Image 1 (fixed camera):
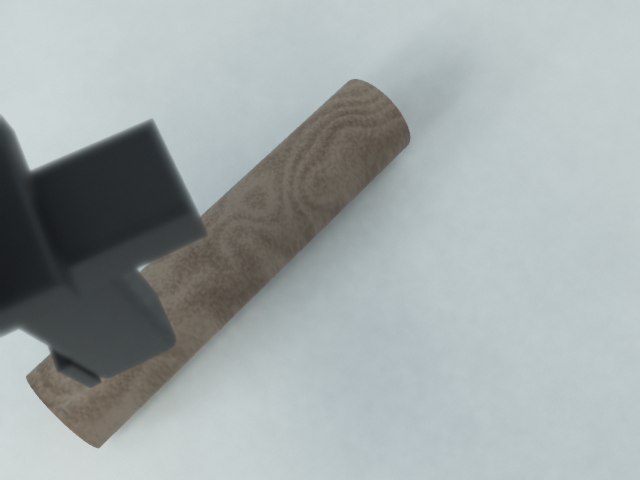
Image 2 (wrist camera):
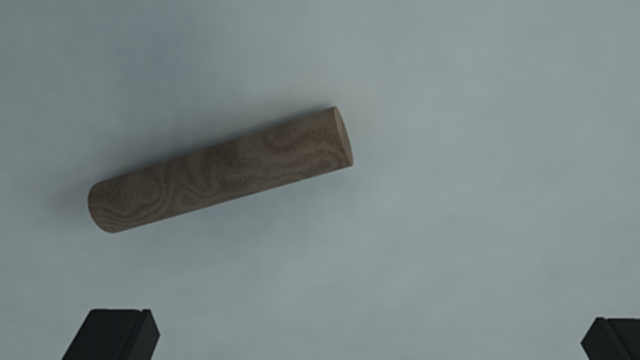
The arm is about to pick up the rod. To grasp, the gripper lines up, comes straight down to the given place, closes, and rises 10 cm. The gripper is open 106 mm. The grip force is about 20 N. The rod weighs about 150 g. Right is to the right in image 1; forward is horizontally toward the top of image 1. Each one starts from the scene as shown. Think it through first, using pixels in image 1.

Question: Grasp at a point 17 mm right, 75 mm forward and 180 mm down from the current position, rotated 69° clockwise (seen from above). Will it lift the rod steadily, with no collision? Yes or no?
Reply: Open fingertips: [81, 247] and [252, 410]
Their height above the table: 15 mm
Way in: clear.
The fingers overlap it by 26 mm from their tips.
Width at the pads: 40 mm
Once gripped, the pads press on it head-on.
Weight: about 150 g
Center of mass: [232, 251], 43 mm horizontally from the middle of where it's gripped
The pads can hold that.
Answer: Yes

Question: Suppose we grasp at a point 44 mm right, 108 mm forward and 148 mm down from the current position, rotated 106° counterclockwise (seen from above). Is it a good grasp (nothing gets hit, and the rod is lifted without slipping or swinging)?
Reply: Open fingertips: [140, 140] and [309, 320]
Their height above the table: 47 mm
Way in: clear.
Between the pads: nothing. They close 6 mm short of it.
Answer: No
